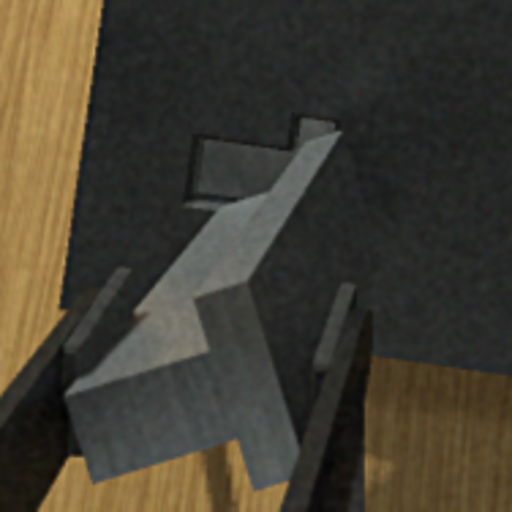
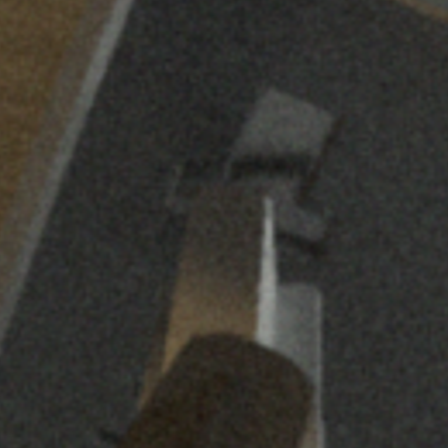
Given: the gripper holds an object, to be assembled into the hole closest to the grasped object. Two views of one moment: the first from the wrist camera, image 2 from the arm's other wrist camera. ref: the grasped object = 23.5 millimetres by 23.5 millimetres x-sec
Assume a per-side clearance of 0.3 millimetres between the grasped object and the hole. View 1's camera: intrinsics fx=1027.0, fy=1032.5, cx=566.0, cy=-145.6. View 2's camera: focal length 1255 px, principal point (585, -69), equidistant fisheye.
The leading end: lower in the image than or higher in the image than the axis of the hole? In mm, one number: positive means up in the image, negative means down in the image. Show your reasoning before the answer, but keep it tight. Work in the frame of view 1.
Leading end at (296, 216), hole at (258, 180)
Gap along the axis ≈ 10.3 mm
Pushed straight in, it lands at (311, 194)
Its miss has a component of 14.8 px down in the image
Scale that way ≈ 5.5 px/mm
Offset = 14.8 / 5.5 = 2.7 mm
=> -2.7
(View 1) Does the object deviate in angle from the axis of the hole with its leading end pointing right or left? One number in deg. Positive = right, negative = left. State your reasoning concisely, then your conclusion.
Leading end at (296, 216)
50 mm back along its center line: (202, 368)
If it were straight, that would be at (192, 367)
The difference has a component of 10.1 px right
At about 8.16 px/mm, that's 10.1 / 8.16 = 1.2 mm
Its tail end leans asin(1.2 / 50) = 1° that way, so its leading end points left
=> -1
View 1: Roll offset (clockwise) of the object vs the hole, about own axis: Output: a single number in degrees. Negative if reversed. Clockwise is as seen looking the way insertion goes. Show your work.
Across its leading end, its midline runs from (276, 150) to (316, 281)
Matched to the hole, that would run from (306, 148) to (286, 283)
So it's rolled about 25° counterclockwise
=> -25
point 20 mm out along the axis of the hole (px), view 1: (222, 221)
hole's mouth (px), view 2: (272, 169)
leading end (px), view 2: (237, 254)
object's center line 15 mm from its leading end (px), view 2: (230, 318)
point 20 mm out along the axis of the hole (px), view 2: (267, 243)
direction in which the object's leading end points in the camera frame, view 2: [-0.17, -0.35, 0.92]
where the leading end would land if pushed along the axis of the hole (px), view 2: (240, 216)
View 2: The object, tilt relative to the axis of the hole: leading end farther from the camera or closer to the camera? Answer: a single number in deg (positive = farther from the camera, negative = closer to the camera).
-1
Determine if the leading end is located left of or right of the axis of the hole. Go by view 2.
left
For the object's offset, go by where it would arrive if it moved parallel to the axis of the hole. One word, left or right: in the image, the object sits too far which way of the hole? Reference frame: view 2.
left
